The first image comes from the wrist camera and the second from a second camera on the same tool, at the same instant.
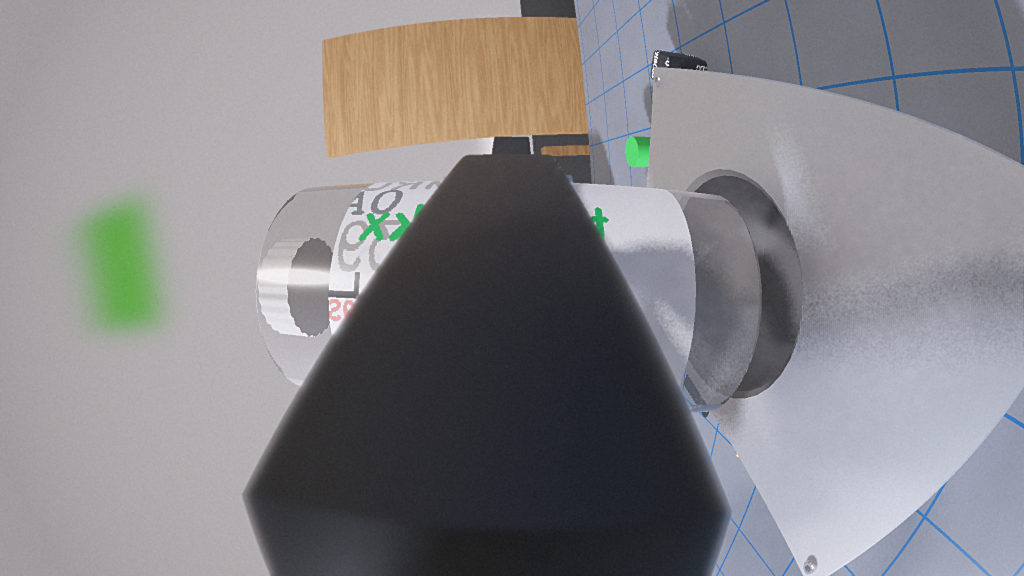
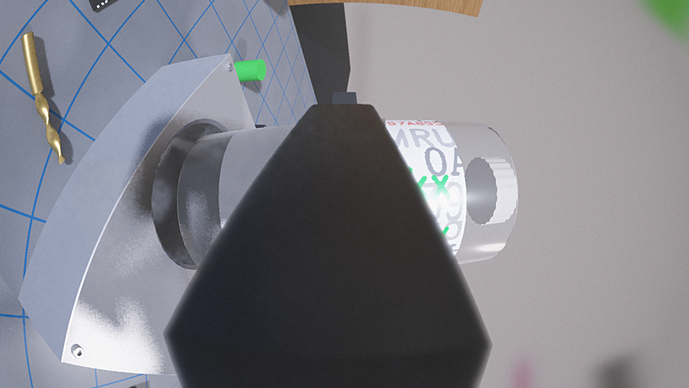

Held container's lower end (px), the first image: (708, 303)
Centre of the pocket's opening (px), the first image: (720, 285)
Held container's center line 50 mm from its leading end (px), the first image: (548, 297)
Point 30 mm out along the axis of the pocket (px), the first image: (640, 295)
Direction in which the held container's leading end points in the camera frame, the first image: [1.00, 0.04, -0.07]
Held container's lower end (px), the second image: (213, 206)
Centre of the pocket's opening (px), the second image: (206, 195)
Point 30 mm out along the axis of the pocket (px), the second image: (259, 202)
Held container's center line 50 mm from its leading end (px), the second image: (319, 200)
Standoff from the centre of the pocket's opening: 8 mm
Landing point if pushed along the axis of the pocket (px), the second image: (200, 204)
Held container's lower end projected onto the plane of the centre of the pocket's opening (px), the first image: (729, 299)
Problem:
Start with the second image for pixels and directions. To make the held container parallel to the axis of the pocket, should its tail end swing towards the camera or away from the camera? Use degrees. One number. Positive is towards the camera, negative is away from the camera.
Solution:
8
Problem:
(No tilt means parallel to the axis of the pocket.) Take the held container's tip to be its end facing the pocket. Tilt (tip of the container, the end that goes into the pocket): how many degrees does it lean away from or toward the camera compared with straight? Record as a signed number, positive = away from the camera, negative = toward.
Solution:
-8°
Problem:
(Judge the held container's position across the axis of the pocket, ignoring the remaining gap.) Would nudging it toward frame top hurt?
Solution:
No
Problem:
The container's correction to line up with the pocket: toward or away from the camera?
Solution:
Away
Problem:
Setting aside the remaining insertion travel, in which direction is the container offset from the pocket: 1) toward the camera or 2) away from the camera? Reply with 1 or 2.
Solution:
1
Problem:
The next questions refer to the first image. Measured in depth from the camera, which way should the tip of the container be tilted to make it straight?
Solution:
Away from the camera
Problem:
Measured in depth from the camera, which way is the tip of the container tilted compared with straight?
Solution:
Toward the camera
